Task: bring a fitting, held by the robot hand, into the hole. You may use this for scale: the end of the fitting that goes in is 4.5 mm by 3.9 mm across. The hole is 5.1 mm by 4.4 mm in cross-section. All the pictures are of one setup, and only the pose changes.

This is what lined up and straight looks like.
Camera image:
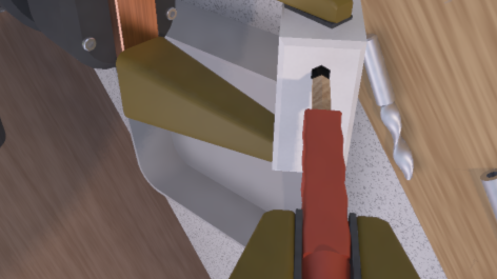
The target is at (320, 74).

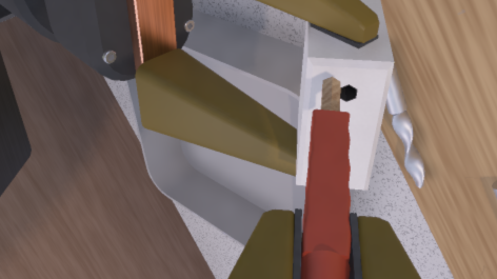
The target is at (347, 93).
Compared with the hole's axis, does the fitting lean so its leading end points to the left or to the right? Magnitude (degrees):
right, 2.6°
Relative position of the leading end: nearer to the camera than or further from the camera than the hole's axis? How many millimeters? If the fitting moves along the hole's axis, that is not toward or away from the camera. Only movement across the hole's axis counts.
nearer, 5 mm
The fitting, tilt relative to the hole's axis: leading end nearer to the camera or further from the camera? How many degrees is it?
further, 0.6°

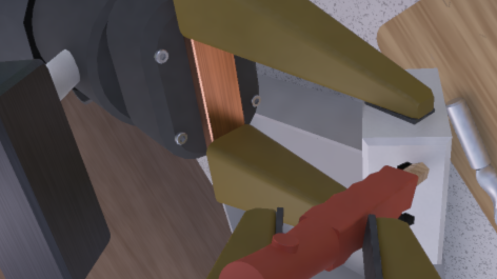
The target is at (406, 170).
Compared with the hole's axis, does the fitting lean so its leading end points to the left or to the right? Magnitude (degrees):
right, 18.5°
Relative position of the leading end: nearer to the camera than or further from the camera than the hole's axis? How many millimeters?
0 mm
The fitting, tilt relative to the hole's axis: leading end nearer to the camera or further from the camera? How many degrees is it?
further, 25.9°

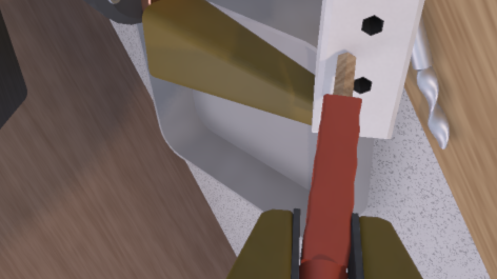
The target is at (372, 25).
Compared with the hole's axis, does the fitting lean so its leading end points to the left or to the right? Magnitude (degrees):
right, 4.5°
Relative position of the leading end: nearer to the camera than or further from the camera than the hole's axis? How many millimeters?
further, 7 mm
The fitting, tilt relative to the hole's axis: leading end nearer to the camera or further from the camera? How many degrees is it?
nearer, 5.1°

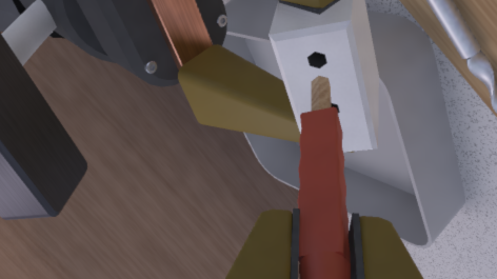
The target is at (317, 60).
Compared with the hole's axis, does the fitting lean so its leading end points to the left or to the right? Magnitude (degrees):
left, 4.8°
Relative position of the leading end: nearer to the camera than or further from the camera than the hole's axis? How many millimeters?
0 mm
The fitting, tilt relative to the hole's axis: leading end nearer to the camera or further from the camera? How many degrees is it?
further, 4.6°

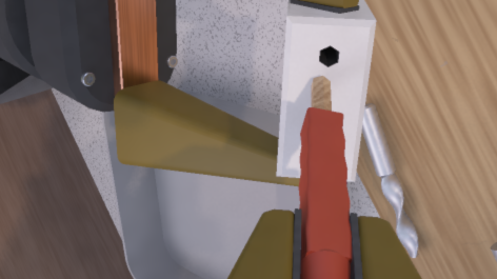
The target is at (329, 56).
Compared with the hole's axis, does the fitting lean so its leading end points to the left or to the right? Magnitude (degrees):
right, 3.2°
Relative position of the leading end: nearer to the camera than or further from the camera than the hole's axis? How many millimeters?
further, 5 mm
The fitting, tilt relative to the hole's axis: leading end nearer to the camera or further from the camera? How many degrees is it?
nearer, 14.1°
